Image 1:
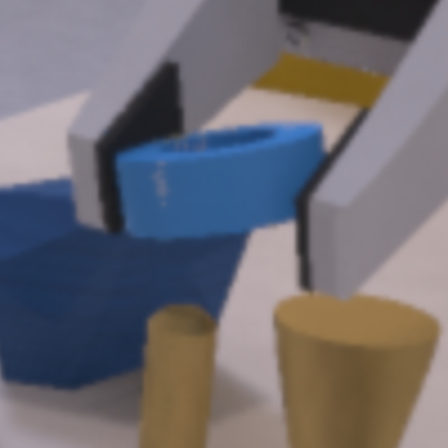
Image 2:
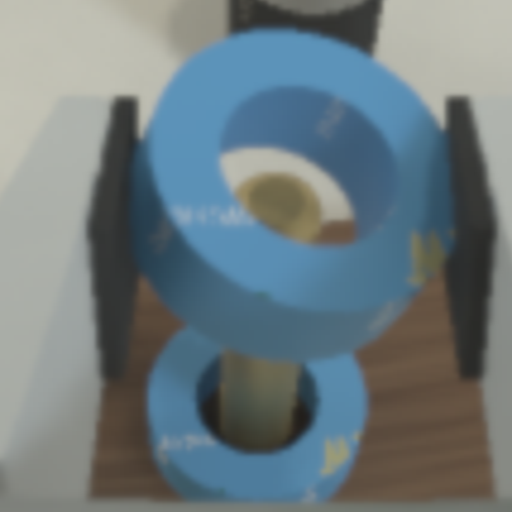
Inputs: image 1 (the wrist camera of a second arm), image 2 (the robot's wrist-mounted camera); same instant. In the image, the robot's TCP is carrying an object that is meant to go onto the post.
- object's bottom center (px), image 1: (228, 216)
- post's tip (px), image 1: (184, 310)
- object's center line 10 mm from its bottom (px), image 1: (219, 150)
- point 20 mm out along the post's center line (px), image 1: (197, 180)
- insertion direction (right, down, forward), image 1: [-0.03, 0.95, 0.31]
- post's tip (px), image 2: (276, 200)
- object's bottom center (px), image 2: (273, 223)
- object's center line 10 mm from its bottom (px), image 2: (306, 171)
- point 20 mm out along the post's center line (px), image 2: (287, 94)
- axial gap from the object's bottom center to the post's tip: 12 mm
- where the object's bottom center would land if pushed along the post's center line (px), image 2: (267, 282)
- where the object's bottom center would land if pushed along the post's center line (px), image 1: (221, 295)
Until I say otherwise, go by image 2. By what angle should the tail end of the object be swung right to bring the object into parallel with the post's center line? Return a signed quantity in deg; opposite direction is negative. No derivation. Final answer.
-15
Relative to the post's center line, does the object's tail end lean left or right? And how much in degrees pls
right, 15°
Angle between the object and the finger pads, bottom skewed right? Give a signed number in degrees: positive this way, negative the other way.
-18
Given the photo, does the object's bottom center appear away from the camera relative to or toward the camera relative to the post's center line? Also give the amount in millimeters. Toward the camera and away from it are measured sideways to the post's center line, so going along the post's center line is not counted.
toward, 10 mm
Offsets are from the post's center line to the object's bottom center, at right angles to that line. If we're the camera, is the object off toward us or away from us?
toward us
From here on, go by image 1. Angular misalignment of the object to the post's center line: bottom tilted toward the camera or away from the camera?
toward
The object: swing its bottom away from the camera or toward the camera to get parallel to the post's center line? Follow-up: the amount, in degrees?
away, 7°
